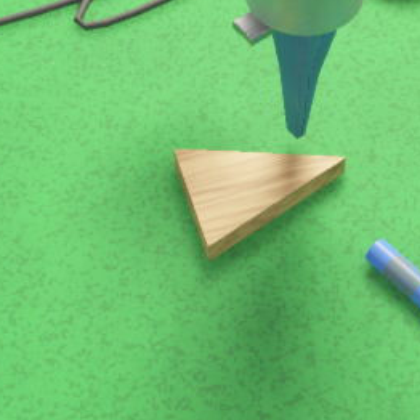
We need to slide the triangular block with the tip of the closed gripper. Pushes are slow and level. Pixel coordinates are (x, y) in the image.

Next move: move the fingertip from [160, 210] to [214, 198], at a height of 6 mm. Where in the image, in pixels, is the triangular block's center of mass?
[243, 190]

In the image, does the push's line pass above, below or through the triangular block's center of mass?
Through it

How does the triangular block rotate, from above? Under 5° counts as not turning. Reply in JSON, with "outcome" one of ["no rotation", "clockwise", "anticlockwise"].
{"outcome": "no rotation"}
